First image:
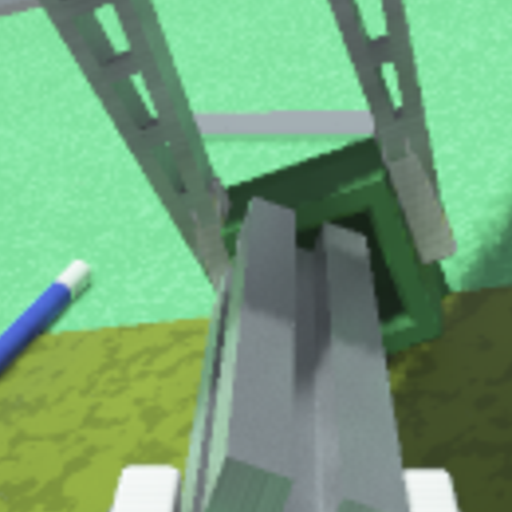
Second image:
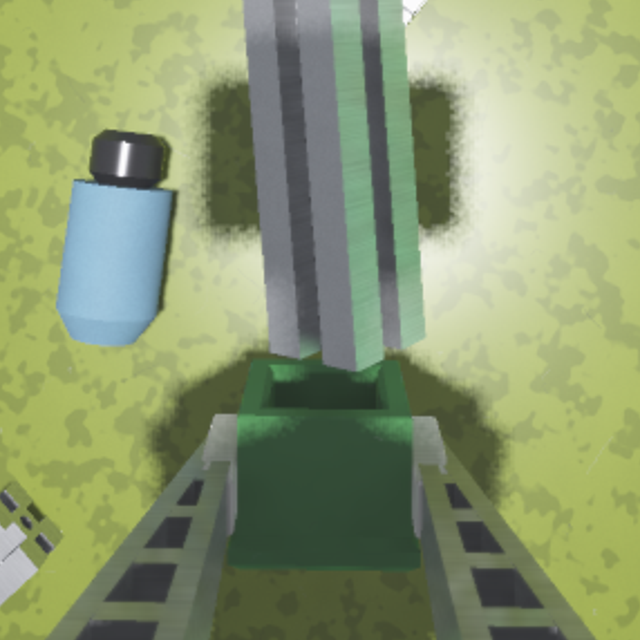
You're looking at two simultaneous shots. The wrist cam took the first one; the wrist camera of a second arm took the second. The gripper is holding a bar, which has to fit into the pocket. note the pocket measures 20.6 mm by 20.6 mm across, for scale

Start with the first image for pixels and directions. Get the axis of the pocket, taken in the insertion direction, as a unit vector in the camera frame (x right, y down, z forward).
[0.07, -0.12, 0.99]
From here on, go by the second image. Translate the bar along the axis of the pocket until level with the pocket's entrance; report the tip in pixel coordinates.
[347, 401]
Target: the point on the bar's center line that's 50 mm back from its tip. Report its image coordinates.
[328, 67]
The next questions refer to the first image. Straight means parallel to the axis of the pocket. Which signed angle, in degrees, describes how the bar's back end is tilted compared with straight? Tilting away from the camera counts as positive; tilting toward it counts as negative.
-3°
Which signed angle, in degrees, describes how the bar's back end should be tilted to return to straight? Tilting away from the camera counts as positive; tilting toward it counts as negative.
+3°
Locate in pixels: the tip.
[288, 271]
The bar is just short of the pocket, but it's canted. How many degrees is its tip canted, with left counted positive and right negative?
+4°
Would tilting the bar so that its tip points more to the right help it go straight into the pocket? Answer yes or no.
yes
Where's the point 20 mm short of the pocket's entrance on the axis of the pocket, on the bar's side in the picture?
[324, 327]
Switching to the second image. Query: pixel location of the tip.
[348, 345]
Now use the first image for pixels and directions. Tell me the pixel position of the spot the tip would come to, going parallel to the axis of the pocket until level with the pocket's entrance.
[293, 251]
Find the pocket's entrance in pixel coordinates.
[331, 284]
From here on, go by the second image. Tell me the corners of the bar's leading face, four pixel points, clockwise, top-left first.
[270, 352], [341, 322], [426, 337], [357, 372]
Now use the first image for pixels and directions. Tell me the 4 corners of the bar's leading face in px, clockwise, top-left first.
[252, 196], [365, 236], [324, 345], [212, 306]
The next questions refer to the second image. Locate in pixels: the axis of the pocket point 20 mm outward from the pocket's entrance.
[325, 281]
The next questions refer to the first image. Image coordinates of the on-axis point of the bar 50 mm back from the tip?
[287, 382]
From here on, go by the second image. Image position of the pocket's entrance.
[325, 385]
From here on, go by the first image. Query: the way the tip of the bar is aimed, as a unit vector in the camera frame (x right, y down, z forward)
[0.00, -0.09, 1.00]
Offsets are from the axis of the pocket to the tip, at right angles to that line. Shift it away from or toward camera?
Away
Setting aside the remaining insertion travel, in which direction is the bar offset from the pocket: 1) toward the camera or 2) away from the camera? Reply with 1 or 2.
1
